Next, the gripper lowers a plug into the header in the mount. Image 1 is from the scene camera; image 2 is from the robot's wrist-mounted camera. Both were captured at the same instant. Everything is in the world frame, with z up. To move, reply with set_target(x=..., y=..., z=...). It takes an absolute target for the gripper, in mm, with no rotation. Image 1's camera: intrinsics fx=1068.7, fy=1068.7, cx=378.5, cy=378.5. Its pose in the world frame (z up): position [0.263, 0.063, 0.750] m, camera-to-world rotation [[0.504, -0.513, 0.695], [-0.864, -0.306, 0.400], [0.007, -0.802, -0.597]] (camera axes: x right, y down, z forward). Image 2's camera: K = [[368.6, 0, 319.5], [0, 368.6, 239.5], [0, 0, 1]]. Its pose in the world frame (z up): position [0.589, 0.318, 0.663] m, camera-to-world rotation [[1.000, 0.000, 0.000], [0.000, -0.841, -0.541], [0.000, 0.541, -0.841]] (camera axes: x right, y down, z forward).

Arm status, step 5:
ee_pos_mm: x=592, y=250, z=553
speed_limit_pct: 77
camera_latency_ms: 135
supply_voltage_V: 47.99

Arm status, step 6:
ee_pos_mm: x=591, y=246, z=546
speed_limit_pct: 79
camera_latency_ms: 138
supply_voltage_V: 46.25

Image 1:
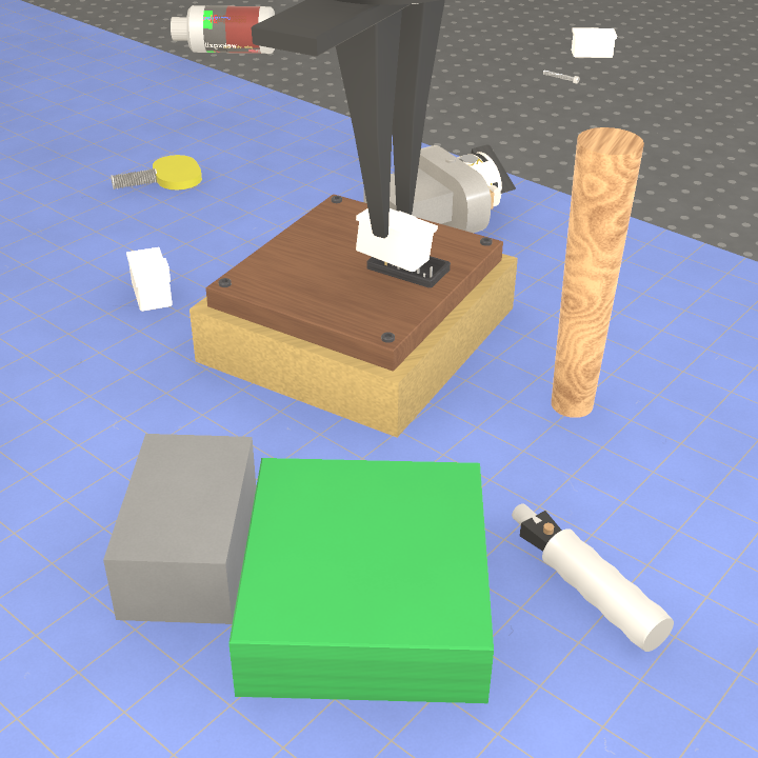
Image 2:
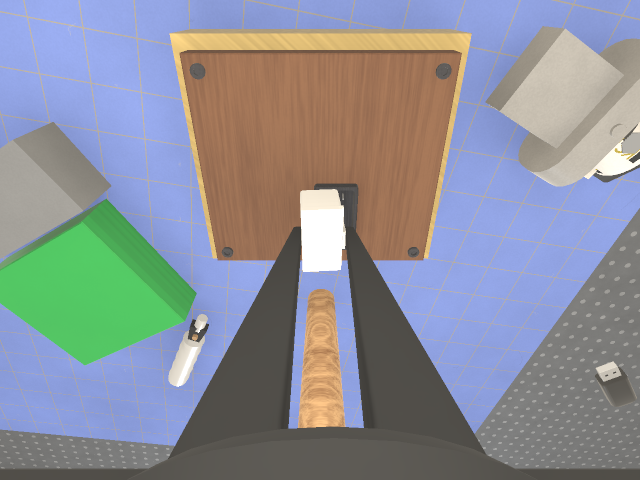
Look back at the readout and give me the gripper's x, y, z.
x=591, y=246, z=546

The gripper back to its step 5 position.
set_target(x=592, y=250, z=553)

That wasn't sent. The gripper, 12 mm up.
set_target(x=591, y=246, z=558)
